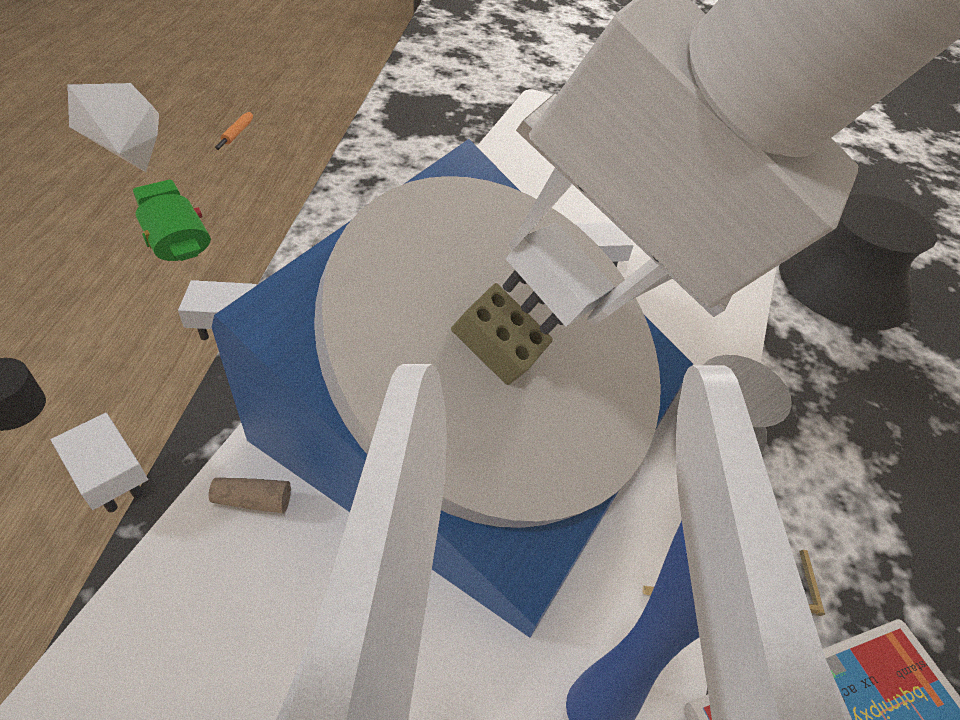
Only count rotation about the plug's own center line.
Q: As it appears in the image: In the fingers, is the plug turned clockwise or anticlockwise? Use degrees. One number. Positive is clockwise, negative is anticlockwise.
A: +14
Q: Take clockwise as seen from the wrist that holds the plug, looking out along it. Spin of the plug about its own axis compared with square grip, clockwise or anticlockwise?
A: clockwise
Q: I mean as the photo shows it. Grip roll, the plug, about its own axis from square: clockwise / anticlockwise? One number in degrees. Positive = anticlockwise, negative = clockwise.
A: -14
